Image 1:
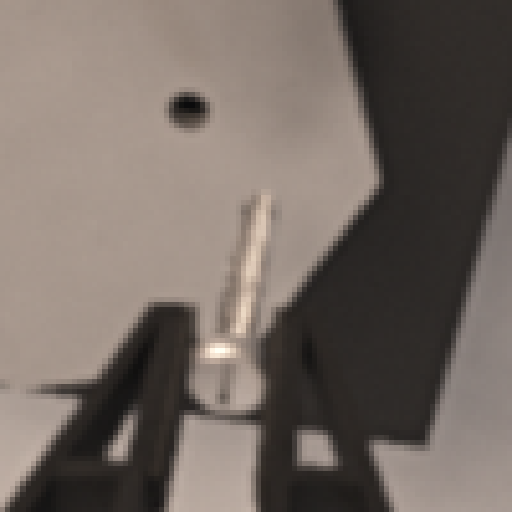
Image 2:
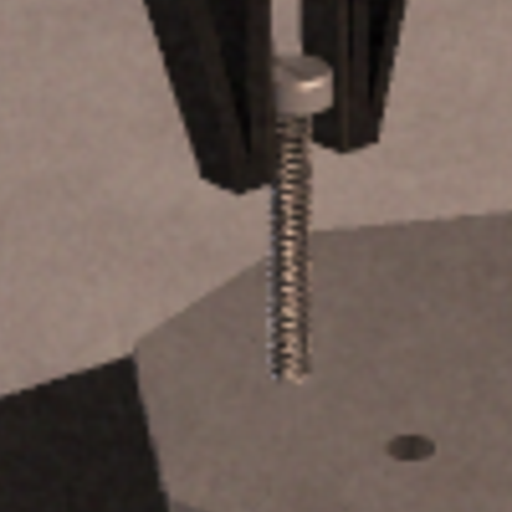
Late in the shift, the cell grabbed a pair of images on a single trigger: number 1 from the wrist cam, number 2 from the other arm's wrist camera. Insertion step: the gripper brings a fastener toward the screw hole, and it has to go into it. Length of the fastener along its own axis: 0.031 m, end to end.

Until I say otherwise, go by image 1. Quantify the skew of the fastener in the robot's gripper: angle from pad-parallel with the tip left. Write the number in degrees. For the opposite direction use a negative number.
-1
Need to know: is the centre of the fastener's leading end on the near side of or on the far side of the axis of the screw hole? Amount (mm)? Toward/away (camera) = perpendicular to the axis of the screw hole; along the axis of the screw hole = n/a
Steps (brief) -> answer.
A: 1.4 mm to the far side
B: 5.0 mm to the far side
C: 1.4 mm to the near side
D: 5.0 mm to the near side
Image 1: tip at (259, 206), screw hole at (188, 111)
Image 2: tip at (289, 374), screw hole at (409, 447)
Let g be the gap along the axis, d the offset away from image 1's camera, and s the offset to the right in image 1
s ≈ 10.0 mm
In image 1 it looks 8.3 mm out along the axis: 0.51 g + 0.86 d - 0.05 s = 8.3
In image 2 it looks 7.0 mm out along the axis: 0.86 g + 0.44 d - 0.28 s = 7.0
Solving: g = 8.8 mm, d = 5.0 mm
Answer: B
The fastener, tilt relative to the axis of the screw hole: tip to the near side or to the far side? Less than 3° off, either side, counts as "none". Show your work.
Tip at (259, 206)
30 mm back along its center line: (227, 377)
If it were straight, that would be at (232, 386)
The difference has a component of 7.2 px to the near side
At about 8.27 px/mm, that's 7.2 / 8.27 = 0.9 mm
Its rear end leans asin(0.9 / 30) = 2° that way, so its tip points to the far side
Answer: none
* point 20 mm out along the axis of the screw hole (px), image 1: (163, 208)
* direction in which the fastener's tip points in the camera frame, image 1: [0.04, -0.46, 0.89]
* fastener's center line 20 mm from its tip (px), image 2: (290, 181)
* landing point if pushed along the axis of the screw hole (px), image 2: (292, 453)
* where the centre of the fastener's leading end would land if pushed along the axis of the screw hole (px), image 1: (265, 165)
